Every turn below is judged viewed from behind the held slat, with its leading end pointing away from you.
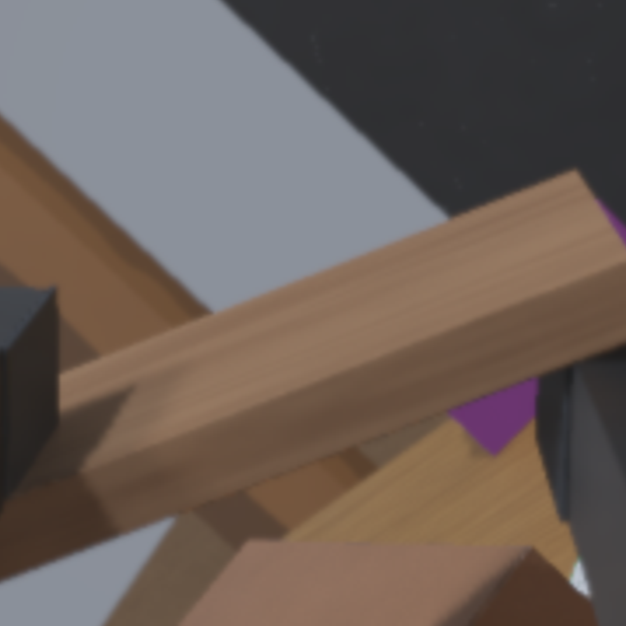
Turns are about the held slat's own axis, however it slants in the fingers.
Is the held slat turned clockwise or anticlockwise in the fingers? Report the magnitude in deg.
anticlockwise, 23.4°
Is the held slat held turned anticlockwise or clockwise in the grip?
anticlockwise
